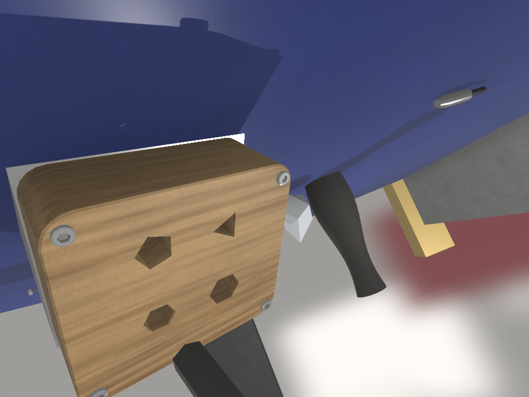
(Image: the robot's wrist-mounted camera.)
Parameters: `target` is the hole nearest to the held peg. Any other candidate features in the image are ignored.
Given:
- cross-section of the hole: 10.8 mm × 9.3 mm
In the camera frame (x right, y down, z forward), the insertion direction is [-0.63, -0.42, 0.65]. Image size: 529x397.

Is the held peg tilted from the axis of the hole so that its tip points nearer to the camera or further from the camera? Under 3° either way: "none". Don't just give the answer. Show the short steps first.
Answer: If it were straight, the held peg would be seen about 57° from end-on
It's seen about 56° from end-on
Its tail end leans 57 - 56 = 1° nearer to the camera, so its tip points further from the camera
Answer: none
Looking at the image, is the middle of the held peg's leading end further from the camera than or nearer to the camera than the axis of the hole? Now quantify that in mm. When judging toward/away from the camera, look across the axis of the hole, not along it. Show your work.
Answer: Tip at (187, 355), hole at (159, 318)
Gap along the axis ≈ 18.9 mm
Pushed straight in, it lands at (159, 314)
Its miss has a component of 3.7 px nearer to the camera
Scale that way ≈ 1.94 px/mm
Offset = 3.7 / 1.94 = 1.9 mm
Answer: 1.9 mm nearer
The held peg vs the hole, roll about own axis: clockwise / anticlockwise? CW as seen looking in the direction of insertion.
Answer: Clockwise
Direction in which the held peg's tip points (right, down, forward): [-0.65, -0.38, 0.66]
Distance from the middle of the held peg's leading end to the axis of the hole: 2.0 mm
